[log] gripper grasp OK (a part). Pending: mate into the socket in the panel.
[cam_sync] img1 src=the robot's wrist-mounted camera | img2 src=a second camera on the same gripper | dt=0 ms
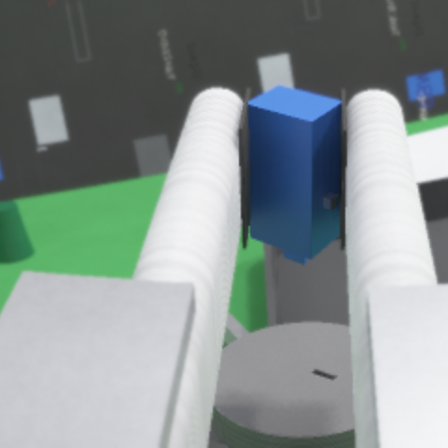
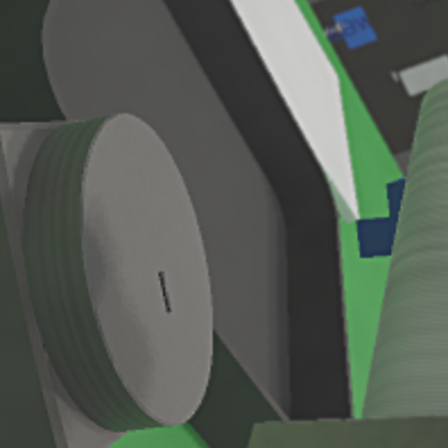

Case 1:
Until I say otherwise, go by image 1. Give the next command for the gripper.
Swing the part's tail end 2° to the left and 6° away from the viewer, pivoting on its tip. Shift the part 4.4 mm to the right and 1.5 mm away from the viewer. Then guide it straight in.

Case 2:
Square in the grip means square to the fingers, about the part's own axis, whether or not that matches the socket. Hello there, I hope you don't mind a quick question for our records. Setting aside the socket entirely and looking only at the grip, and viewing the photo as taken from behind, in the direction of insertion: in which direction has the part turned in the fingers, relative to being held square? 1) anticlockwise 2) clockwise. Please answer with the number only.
2
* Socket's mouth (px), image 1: [324, 374]
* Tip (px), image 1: [295, 260]
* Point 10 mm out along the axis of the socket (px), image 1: [322, 334]
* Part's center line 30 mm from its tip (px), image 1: [294, 117]
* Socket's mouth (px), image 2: [165, 291]
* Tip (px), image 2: [358, 238]
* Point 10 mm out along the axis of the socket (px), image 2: [234, 280]
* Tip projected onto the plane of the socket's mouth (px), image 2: [150, 275]
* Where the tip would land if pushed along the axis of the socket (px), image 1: [302, 379]
